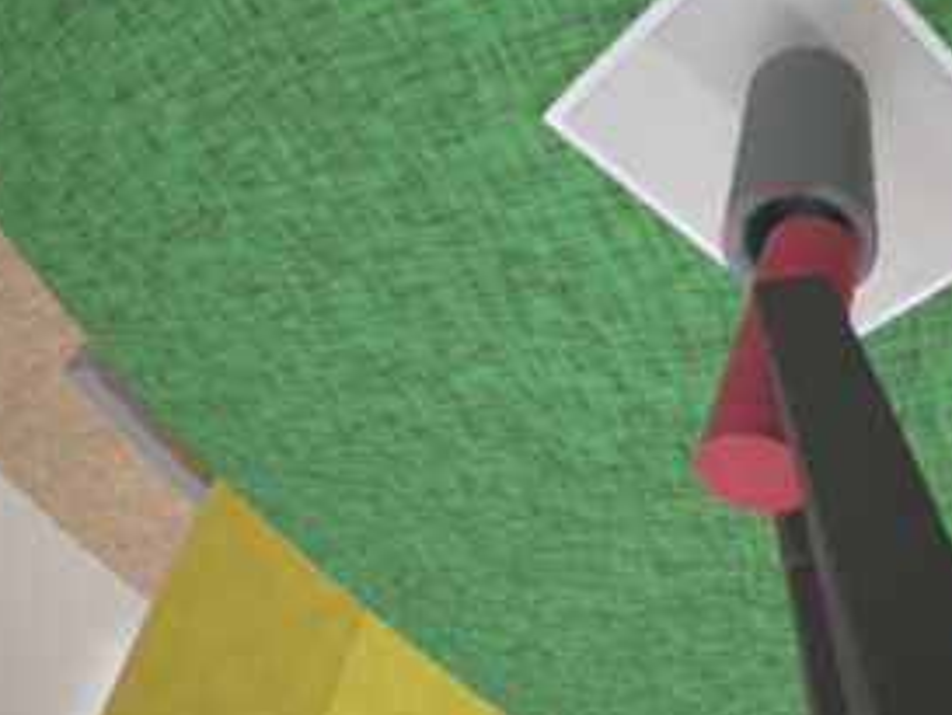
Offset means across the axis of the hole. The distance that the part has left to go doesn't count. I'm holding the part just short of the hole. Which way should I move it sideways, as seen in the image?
Left.

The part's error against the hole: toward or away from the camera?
Toward

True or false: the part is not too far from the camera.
True

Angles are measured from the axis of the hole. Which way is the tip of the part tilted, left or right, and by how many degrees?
Right, 7 degrees
